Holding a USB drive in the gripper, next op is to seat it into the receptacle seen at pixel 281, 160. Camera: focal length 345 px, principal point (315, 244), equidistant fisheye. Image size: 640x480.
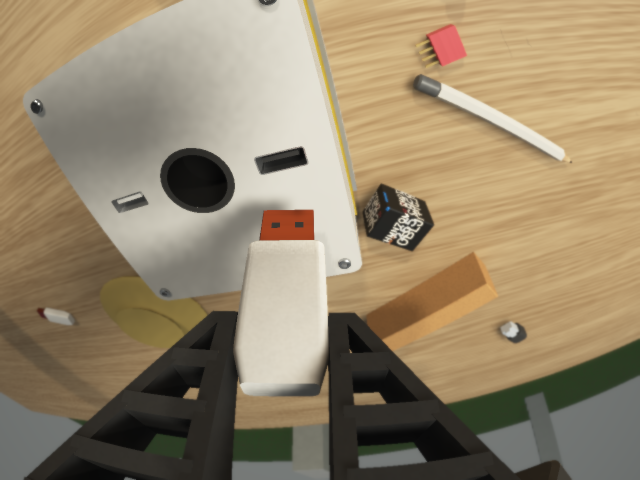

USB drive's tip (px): (288, 216)
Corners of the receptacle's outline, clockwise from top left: (254, 158), (302, 146), (307, 163), (261, 174)
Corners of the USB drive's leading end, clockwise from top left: (263, 209), (313, 208), (313, 223), (265, 223)
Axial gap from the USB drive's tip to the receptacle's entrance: 11 mm
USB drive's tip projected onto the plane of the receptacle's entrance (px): (291, 189)
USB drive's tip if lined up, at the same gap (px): (277, 186)
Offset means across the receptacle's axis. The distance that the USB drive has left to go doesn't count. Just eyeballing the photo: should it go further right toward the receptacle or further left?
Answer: It should go further left.
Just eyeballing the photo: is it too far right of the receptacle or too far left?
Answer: It's too far right.
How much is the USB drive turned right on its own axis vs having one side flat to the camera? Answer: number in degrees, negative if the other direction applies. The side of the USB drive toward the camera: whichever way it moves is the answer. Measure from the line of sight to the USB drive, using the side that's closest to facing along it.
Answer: -6
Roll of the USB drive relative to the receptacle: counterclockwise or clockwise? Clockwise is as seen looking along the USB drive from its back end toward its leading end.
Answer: Clockwise
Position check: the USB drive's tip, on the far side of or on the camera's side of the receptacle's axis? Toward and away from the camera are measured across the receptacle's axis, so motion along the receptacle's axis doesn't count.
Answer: Far side
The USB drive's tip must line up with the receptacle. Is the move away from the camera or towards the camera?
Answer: Towards
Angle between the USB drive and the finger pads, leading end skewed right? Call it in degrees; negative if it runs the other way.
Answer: -1
